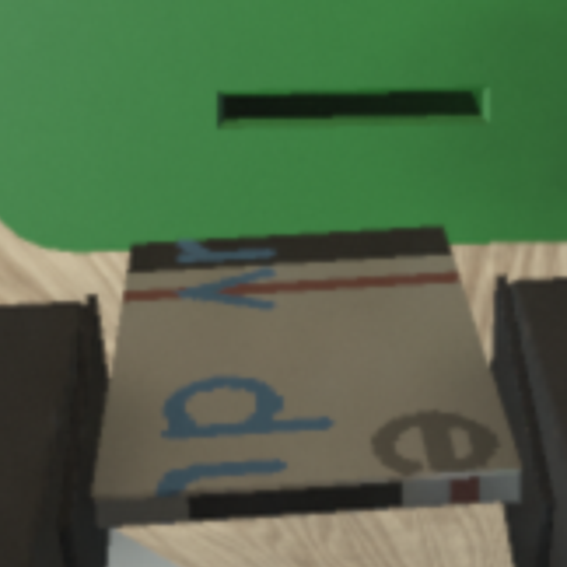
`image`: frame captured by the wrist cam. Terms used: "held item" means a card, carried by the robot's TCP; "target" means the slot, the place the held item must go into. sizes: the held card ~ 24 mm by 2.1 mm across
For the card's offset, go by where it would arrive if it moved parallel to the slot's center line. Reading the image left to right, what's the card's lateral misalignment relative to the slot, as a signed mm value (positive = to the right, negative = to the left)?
-7.0 mm
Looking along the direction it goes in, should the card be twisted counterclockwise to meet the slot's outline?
No.
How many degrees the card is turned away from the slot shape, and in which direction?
1.9° counterclockwise
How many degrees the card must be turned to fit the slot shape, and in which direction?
1.9° clockwise
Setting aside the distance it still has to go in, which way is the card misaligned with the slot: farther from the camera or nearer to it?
Farther
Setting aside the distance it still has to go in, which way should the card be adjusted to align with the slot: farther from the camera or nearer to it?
Nearer
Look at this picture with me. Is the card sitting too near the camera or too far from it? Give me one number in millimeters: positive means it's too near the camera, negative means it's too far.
-0.6 mm
